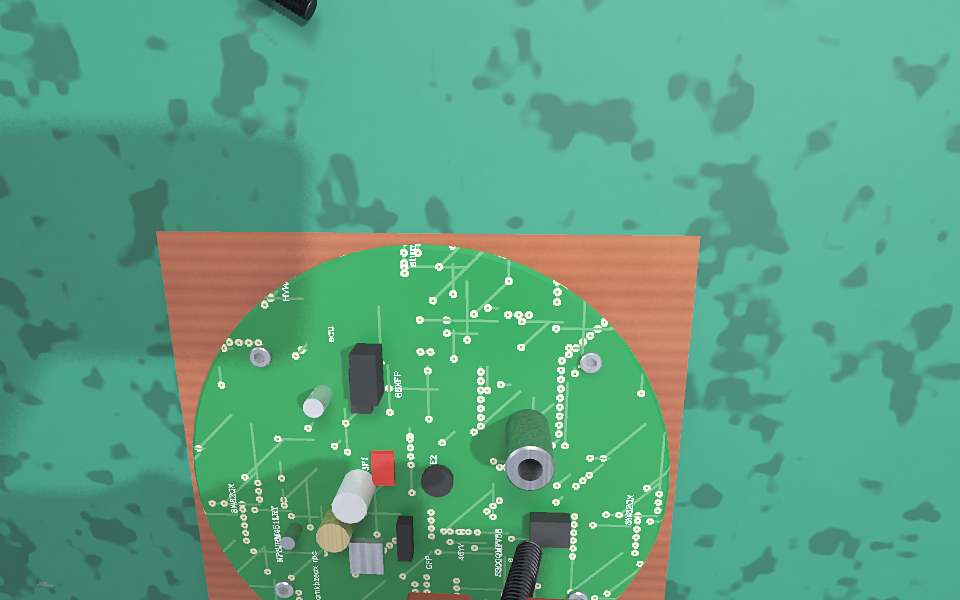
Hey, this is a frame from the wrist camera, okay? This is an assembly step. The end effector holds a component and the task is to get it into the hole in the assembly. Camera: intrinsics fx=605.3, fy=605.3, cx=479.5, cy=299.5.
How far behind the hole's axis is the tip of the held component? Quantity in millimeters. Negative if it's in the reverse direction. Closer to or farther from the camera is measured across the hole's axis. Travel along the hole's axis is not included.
-0.3
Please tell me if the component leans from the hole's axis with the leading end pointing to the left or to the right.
right
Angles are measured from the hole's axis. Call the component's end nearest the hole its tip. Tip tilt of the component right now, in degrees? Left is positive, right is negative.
-12°
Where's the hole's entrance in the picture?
[530, 469]
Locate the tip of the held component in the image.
[529, 551]
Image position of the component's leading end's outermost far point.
[529, 562]
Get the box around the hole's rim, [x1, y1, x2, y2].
[517, 458, 542, 480]
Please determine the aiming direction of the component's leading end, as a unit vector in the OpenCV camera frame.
[0.25, -0.25, 0.93]
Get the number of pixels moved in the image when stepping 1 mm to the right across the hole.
5.5
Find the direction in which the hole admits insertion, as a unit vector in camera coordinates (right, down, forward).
[0.05, -0.27, 0.96]
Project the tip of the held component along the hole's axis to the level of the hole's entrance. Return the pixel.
[525, 468]
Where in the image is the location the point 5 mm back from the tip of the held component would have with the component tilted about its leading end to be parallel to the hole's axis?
[530, 575]
